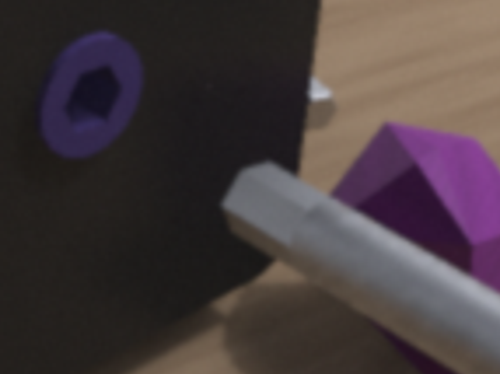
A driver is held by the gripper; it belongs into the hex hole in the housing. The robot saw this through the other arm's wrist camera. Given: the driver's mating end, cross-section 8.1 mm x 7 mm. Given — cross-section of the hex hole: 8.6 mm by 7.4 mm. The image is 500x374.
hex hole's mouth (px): (93, 98)
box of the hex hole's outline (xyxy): [65, 64, 120, 131]
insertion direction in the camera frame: [-0.75, -0.40, 0.53]
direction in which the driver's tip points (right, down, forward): [-0.73, -0.40, 0.56]
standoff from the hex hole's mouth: 24.0 mm
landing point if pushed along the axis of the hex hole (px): (93, 105)
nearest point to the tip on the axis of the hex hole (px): (247, 187)

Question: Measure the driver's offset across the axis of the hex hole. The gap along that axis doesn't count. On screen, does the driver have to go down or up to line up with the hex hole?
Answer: Up

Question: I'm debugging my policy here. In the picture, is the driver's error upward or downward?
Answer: Downward
